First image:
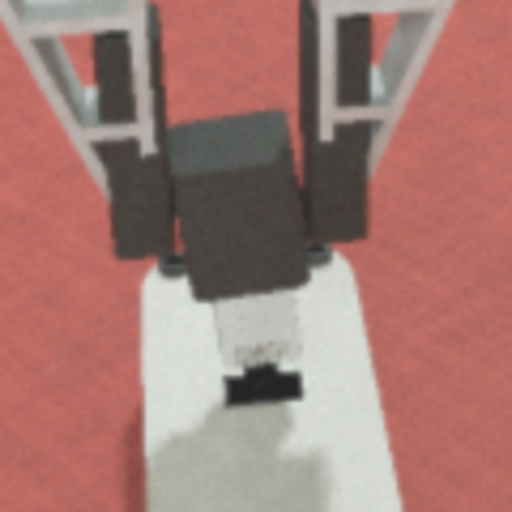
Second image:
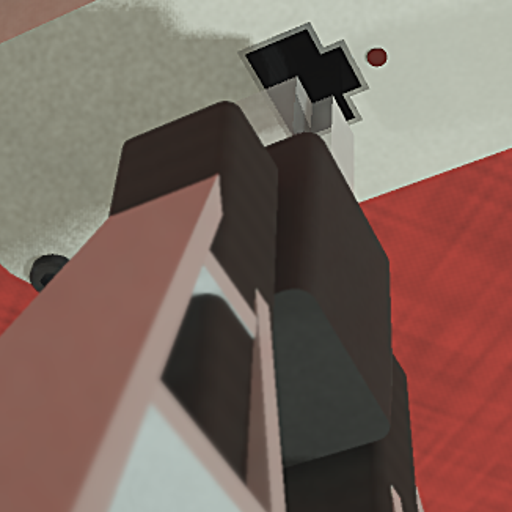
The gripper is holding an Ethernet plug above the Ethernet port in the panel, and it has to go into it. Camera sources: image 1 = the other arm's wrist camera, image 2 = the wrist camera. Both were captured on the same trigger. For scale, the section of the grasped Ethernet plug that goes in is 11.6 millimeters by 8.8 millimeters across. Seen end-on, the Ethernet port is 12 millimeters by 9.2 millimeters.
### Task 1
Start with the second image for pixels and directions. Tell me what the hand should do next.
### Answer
Tilt the Ethernet plug's back end 2.1 degrees right and 4.3 degrees away from the camera, pivoting on its tip. Move the Ethernet plug 0.8 mm right. Then guide it straight in.
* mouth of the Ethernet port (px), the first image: (263, 388)
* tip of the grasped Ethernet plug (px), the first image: (261, 350)
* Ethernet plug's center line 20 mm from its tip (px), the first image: (244, 239)
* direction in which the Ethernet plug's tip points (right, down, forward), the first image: [0.01, 0.71, 0.71]
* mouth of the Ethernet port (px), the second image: (301, 86)
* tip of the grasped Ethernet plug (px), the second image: (292, 134)
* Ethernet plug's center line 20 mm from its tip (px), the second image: (281, 258)
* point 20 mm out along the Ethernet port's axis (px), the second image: (299, 210)
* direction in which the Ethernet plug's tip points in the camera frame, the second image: [0.08, -0.58, 0.81]
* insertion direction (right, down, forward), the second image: [0.04, -0.64, 0.77]
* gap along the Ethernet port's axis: 7.9 mm
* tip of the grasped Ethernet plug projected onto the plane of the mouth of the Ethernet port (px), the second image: (293, 89)
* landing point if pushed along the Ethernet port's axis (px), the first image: (264, 391)
